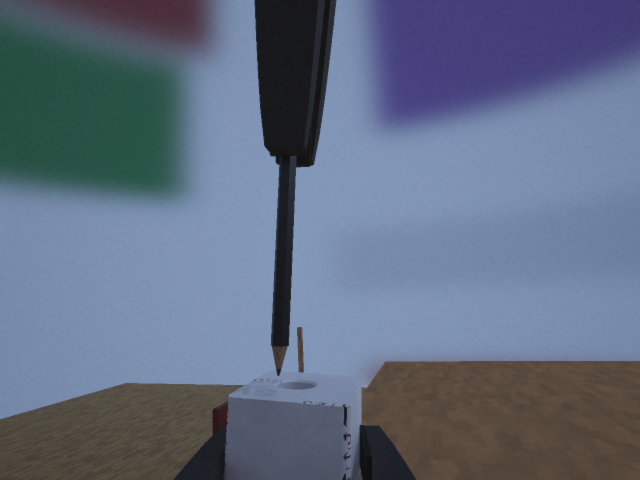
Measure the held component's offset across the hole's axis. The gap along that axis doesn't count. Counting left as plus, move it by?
-7.5 mm
